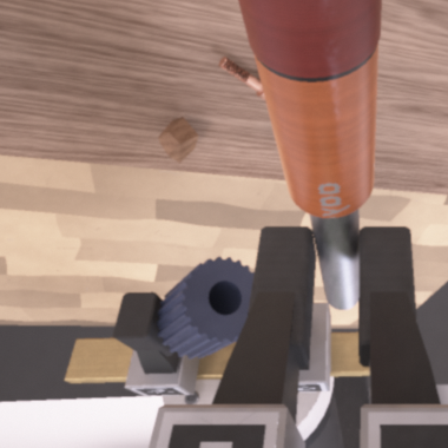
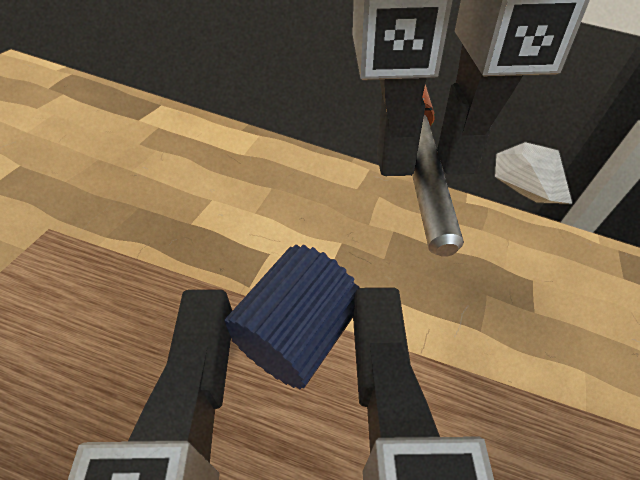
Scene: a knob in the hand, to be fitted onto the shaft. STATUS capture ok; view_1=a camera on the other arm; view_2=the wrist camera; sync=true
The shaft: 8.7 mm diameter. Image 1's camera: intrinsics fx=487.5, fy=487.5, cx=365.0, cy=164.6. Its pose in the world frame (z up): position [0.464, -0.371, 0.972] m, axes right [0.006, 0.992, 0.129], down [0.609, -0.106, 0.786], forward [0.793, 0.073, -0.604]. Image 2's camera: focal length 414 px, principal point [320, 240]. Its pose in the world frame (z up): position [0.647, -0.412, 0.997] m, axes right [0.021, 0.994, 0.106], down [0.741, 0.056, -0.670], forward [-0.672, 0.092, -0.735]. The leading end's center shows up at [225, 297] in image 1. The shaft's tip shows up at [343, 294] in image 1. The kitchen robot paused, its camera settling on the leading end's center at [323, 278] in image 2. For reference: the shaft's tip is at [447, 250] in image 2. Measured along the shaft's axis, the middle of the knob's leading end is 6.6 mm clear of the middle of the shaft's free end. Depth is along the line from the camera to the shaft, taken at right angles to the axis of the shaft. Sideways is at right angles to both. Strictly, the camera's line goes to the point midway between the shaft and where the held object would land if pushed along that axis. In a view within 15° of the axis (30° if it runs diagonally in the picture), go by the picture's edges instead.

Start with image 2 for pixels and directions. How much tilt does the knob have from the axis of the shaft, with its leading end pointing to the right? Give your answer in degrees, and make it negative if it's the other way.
34
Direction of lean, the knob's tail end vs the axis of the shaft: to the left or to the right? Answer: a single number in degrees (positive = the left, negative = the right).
34
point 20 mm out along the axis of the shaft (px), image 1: [345, 318]
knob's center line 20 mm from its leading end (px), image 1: [199, 315]
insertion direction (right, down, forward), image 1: [0.00, -0.56, -0.83]
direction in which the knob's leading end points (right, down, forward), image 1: [0.57, -0.45, -0.68]
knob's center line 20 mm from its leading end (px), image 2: [272, 343]
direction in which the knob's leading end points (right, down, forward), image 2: [0.56, -0.66, 0.50]
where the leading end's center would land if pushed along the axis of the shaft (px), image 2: [322, 256]
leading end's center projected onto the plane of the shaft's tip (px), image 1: [219, 289]
